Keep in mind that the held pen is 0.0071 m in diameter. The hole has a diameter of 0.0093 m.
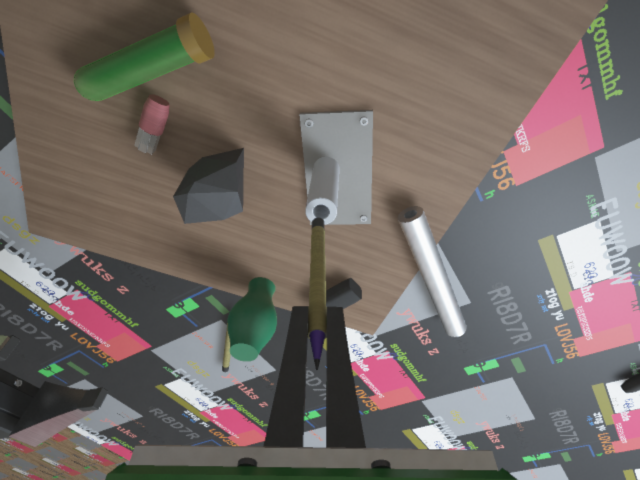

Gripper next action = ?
Swing the held pen's rear end 4 deg left and 3 deg away from the camera, pivoting on its leading end. Shift the held pen 0.9 mm right and 2.5 mm toward the camera. Then slide it straight in.

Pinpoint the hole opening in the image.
(321, 211)

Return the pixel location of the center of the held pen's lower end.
(318, 222)

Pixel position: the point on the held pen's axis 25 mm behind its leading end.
(317, 248)

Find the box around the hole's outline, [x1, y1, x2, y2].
[312, 204, 329, 218]

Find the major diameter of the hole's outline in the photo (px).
17

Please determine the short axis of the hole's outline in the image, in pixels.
14

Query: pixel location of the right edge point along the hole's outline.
(329, 213)

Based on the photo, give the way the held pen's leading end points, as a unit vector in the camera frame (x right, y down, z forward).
[-0.01, -0.56, 0.83]

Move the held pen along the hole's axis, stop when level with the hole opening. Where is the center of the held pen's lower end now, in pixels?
(319, 215)
